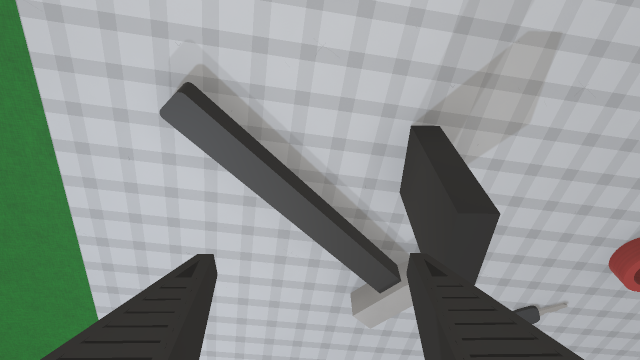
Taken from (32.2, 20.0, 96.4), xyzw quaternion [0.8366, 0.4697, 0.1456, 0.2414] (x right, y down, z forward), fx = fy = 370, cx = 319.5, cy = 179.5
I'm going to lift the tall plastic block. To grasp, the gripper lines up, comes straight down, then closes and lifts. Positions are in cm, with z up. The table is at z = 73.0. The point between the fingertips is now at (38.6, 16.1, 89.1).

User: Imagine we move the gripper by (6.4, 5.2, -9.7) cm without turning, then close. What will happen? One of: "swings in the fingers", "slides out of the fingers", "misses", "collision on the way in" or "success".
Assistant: success

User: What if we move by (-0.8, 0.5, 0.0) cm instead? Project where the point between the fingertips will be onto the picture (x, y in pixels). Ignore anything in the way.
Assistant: (312, 238)
